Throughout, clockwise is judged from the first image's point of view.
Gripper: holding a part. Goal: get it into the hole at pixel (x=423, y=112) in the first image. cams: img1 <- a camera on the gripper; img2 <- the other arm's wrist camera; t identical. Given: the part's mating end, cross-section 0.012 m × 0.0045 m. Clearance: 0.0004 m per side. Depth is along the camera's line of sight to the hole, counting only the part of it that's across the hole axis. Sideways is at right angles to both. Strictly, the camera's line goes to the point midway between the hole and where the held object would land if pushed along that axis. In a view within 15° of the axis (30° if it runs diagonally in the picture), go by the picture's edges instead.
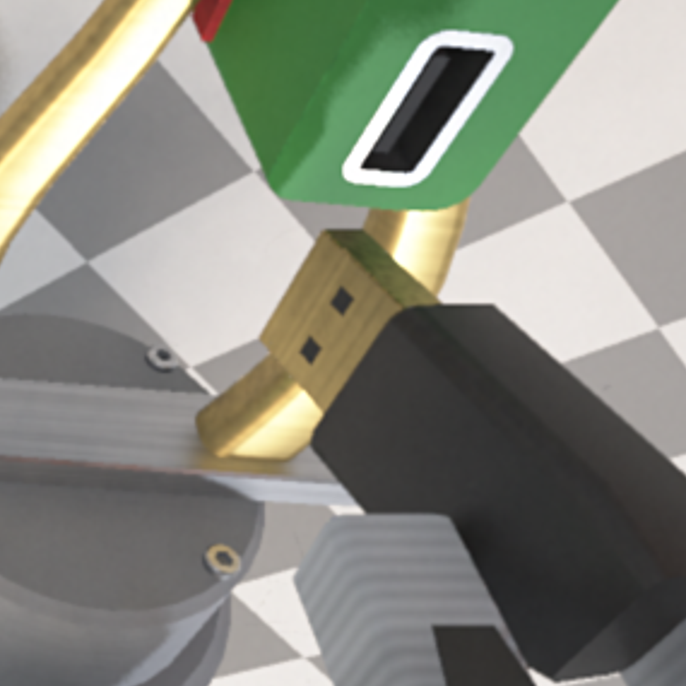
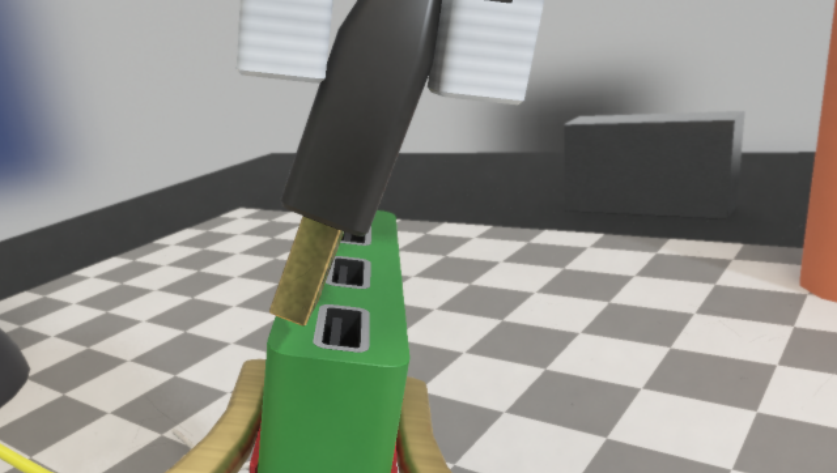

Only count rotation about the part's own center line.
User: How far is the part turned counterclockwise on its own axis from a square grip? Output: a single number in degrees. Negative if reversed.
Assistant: -10.0
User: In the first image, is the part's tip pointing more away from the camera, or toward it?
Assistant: Away
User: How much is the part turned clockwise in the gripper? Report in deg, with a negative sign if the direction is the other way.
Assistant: 10.0
